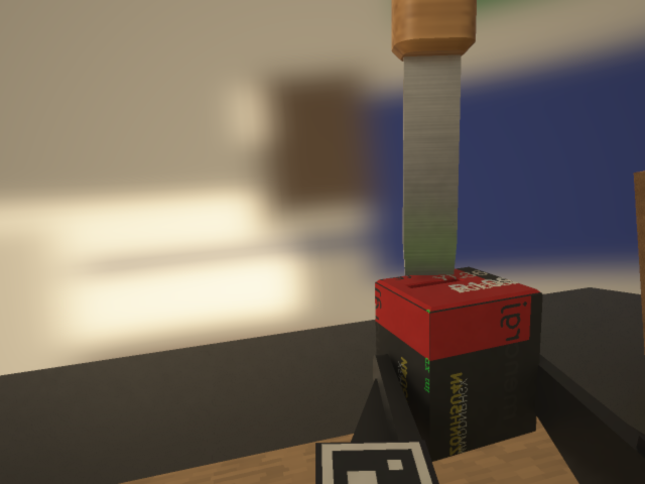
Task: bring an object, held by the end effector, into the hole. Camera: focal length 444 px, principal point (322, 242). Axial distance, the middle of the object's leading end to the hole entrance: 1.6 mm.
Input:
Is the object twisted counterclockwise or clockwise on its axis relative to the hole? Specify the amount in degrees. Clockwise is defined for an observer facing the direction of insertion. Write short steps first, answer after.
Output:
Across its tip, its midline runs from (405, 275) to (453, 274)
Matched to the hole, that would run from (408, 277) to (449, 272)
So it's rolled about 21° clockwise
Answer: Clockwise, 21°
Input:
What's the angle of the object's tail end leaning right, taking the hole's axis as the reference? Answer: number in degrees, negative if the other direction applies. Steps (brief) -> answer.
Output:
Tip at (429, 274)
50 mm back along its center line: (432, 55)
If it were straight, that would be at (429, 54)
The difference has a component of 2.7 px right
At about 4.67 px/mm, that's 2.7 / 4.67 = 0.6 mm
Its tail end leans asin(0.6 / 50) = 1° that way, so its tip points left
Answer: 1
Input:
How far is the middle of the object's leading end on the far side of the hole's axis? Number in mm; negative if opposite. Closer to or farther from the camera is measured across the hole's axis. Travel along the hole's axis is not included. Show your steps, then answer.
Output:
Tip at (429, 274), hole at (434, 282)
Gap along the axis ≈ 1.6 mm
Pushed straight in, it lands at (429, 281)
Its miss has a component of 1.2 px away from the camera
Scale that way ≈ 1.15 px/mm
Offset = 1.2 / 1.15 = 1.0 mm
Answer: 1.0
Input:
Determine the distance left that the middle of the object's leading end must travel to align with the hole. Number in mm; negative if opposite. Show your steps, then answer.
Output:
Tip at (429, 274), hole at (434, 282)
Gap along the axis ≈ 1.6 mm
Pushed straight in, it lands at (429, 281)
Its miss has a component of 5.6 px left
Scale that way ≈ 4.3 px/mm
Offset = 5.6 / 4.3 = 1.3 mm
Answer: -1.3
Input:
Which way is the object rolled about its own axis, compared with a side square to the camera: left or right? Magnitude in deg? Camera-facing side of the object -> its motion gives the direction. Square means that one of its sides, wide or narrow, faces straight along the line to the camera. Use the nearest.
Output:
Right, 12°
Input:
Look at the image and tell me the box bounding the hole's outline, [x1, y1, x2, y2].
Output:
[405, 277, 463, 287]
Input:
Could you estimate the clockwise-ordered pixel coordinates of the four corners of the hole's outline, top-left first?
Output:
(405, 285), (456, 277), (463, 280), (411, 287)
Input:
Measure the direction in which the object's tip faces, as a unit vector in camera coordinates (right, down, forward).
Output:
[0.02, 0.99, 0.15]
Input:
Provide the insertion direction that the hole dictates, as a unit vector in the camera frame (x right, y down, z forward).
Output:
[0.04, 0.98, 0.18]
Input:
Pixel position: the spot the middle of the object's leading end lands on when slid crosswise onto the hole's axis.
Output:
(434, 276)
